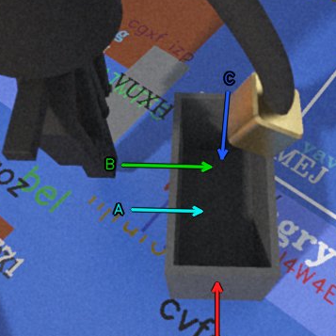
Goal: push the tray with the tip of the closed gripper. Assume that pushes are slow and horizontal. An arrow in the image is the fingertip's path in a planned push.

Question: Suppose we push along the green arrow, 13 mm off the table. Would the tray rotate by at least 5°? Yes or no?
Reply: Yes
